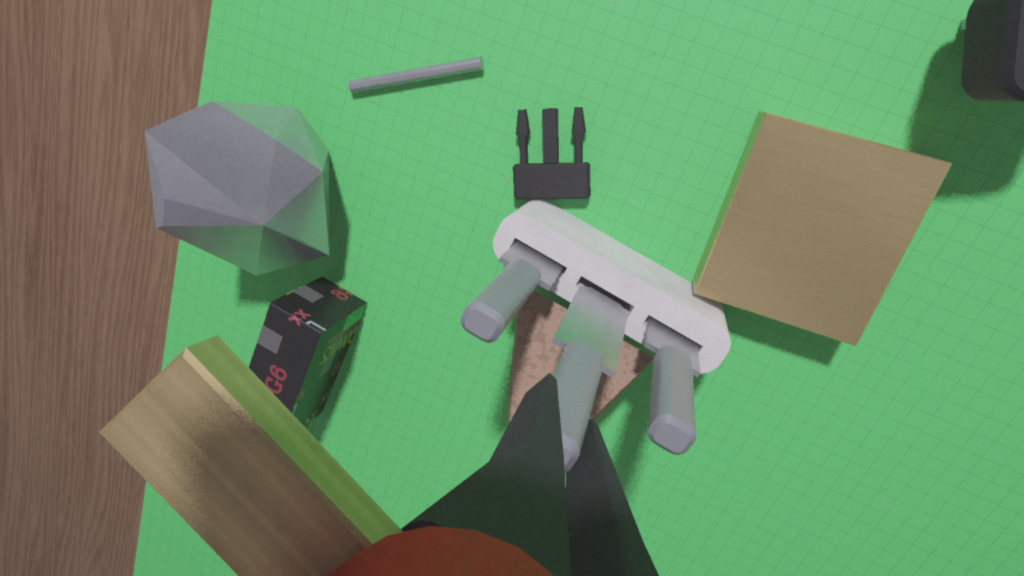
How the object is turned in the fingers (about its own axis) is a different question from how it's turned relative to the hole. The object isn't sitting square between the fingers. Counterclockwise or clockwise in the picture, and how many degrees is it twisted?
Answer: Counterclockwise, 19°
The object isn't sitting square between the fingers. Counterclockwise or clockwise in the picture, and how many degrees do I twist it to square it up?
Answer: Clockwise, 19°
